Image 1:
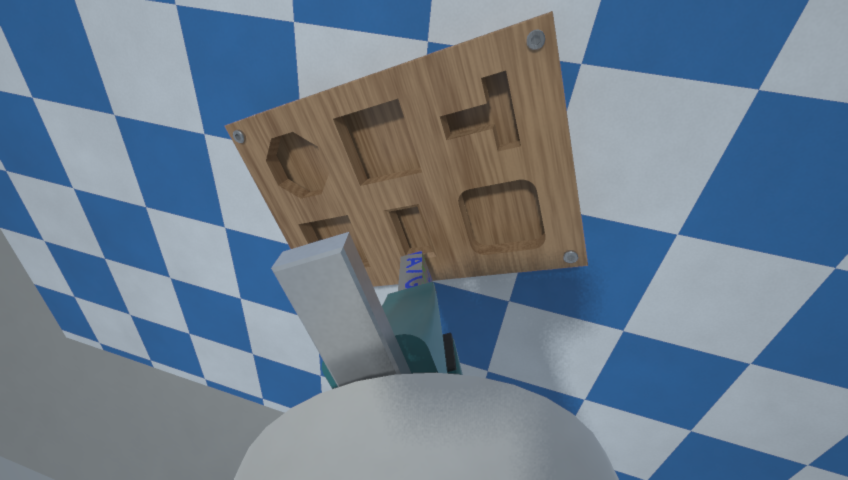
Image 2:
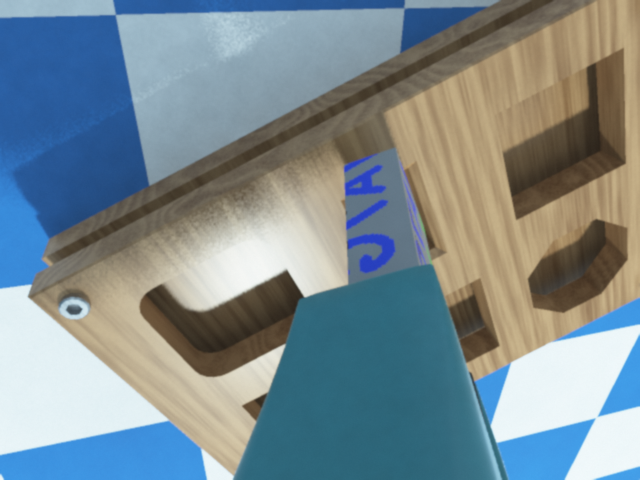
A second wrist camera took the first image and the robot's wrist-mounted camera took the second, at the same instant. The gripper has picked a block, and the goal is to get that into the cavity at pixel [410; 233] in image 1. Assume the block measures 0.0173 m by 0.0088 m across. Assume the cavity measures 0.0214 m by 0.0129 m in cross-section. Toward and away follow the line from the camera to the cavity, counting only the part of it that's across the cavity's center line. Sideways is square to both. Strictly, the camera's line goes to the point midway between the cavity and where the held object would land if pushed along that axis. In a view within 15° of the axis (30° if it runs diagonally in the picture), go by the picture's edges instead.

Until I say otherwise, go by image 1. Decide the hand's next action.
Tilt the block's back end 12° left and 13° away from the camera, pivoting on its tip. Move the block 10.0 mm left and 9.4 mm towards the camera. Then guide it straight in.
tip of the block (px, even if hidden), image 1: [417, 270]
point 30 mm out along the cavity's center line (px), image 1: [384, 276]
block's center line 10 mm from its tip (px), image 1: [417, 283]
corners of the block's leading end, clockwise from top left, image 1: [403, 257], [420, 252], [431, 283], [415, 288]
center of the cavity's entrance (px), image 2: [397, 228]
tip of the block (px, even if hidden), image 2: [385, 194]
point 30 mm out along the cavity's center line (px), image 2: [474, 329]
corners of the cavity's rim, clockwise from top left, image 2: [350, 203], [411, 171], [439, 250], [385, 278]
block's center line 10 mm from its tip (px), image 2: [390, 230]
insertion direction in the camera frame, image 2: [-0.26, -0.53, 0.81]
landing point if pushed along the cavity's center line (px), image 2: [371, 177]
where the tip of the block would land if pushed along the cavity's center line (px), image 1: [422, 261]
